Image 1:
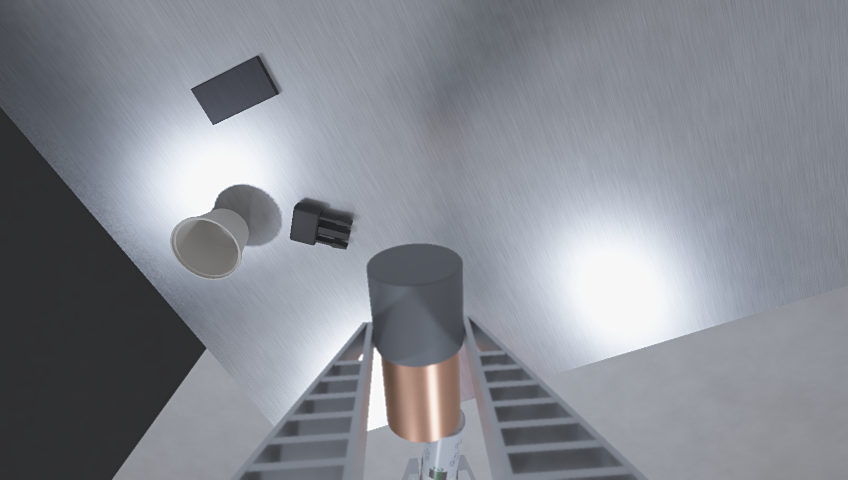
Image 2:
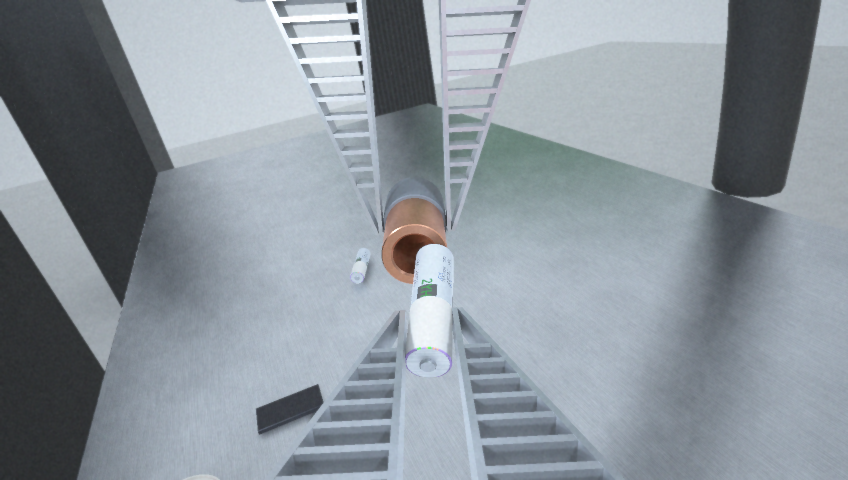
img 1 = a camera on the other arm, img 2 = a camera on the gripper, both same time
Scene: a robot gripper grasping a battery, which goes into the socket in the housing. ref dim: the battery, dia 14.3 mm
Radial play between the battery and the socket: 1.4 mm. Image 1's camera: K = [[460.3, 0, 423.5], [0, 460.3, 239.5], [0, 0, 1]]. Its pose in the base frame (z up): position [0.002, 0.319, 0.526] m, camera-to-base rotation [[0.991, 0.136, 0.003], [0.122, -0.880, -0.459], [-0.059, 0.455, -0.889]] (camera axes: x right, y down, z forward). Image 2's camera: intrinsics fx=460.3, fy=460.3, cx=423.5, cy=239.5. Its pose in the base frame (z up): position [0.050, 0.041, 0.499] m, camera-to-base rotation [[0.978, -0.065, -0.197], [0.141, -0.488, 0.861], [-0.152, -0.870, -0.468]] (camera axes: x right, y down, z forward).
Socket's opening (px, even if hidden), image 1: (423, 413)
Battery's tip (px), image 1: (445, 418)
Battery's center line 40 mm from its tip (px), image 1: (437, 477)
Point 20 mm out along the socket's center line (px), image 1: (426, 456)
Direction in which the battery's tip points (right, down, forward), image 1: [0.05, -0.82, -0.57]
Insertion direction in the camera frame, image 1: [-0.05, -0.92, -0.39]
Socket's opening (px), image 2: (414, 255)
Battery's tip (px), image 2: (434, 258)
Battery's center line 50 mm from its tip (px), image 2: (428, 363)
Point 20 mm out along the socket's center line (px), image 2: (414, 280)
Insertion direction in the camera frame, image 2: [-0.02, -0.41, 0.91]
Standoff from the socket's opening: 2.8 mm
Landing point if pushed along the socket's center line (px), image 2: (434, 255)
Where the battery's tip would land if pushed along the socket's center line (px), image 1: (445, 411)
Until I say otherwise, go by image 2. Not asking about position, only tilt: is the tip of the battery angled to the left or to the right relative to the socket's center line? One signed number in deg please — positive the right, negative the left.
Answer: 5
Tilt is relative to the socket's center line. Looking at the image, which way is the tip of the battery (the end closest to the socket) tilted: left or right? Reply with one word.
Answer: right
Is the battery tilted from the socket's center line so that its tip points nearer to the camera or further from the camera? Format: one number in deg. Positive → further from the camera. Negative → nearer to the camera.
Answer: -12
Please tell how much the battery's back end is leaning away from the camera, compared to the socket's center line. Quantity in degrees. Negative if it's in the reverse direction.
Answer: 12
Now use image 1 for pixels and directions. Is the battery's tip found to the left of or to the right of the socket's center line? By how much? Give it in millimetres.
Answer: Right, 7.7 mm
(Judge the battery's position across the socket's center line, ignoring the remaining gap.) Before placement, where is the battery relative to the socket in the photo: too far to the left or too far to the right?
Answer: It's too far to the right.
